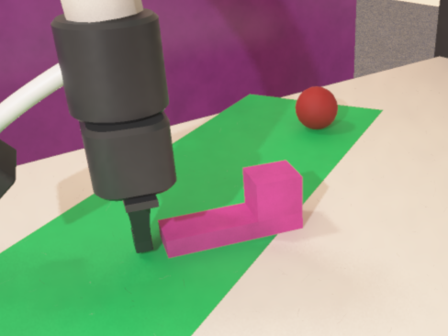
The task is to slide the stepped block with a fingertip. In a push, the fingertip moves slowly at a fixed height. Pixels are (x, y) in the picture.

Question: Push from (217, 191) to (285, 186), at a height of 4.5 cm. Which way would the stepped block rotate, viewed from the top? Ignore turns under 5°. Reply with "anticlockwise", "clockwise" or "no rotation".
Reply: anticlockwise
